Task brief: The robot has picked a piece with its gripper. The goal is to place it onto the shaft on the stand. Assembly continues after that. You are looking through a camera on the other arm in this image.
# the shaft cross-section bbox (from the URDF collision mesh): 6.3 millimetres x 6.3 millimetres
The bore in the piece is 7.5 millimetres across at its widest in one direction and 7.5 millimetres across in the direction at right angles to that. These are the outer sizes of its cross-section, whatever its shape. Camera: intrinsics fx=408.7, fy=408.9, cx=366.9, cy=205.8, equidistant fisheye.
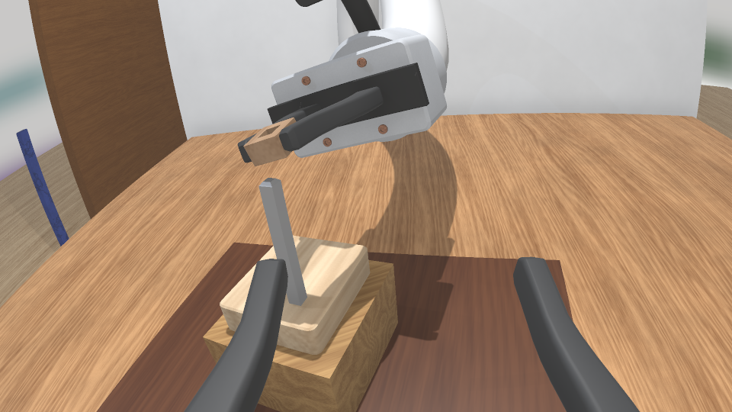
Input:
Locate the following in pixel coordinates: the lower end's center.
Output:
[279, 151]

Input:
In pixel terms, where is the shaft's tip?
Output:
[269, 179]

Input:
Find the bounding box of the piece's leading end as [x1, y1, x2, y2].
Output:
[254, 137, 304, 167]

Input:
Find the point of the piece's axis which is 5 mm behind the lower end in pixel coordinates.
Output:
[273, 141]

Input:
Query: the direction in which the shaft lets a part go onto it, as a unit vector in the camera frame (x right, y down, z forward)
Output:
[0.10, 0.88, 0.47]

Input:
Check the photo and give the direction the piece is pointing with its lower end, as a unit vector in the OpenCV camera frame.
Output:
[0.37, 0.80, 0.48]

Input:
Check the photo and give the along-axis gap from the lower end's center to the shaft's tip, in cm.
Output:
0.8 cm

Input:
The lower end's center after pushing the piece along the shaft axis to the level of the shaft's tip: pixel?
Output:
[283, 169]

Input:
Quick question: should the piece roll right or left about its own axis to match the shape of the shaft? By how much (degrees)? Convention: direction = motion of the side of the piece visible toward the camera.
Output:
left, 3 degrees

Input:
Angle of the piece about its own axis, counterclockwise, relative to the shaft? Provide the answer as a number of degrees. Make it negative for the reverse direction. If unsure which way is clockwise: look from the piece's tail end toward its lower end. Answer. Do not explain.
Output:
3

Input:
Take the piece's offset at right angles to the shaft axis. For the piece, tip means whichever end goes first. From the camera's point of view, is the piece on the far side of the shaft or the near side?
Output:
The far side

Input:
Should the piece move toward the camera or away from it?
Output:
toward

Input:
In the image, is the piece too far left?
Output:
No

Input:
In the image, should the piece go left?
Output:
Yes
